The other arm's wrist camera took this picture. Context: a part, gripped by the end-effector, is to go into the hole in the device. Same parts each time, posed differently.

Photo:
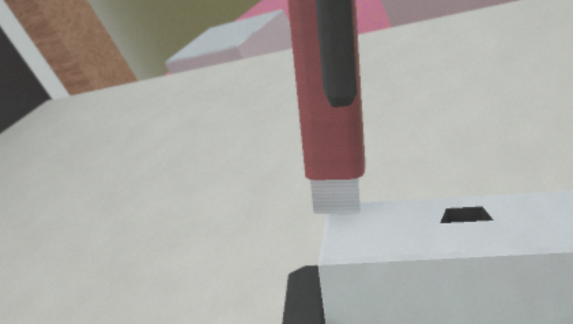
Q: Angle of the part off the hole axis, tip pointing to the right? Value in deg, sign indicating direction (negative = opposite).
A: -1.2
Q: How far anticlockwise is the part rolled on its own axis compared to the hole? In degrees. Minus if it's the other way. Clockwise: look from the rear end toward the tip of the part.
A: -2.7
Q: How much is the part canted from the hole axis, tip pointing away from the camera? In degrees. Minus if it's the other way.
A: -3.9
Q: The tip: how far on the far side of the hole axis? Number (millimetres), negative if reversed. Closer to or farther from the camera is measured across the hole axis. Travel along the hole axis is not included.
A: 4
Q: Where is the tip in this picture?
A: (338, 208)

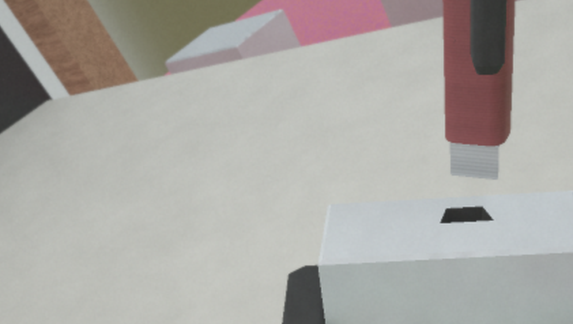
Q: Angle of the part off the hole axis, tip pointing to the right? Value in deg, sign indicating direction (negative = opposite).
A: -0.4
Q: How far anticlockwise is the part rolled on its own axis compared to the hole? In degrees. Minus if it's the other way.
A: -19.4
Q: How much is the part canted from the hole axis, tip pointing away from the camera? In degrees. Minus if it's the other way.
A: 3.0
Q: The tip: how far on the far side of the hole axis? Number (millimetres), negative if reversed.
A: 4
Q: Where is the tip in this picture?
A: (477, 171)
